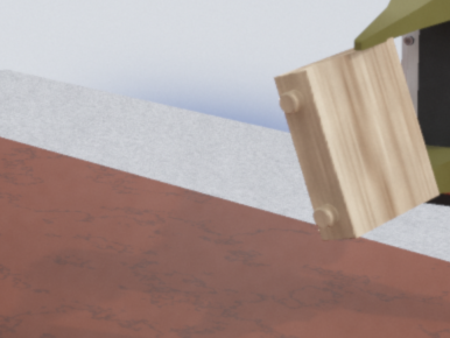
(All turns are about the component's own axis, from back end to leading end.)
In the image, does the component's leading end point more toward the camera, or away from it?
Toward

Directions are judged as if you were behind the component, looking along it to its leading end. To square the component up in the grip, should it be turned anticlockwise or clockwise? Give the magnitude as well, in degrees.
17 degrees anticlockwise
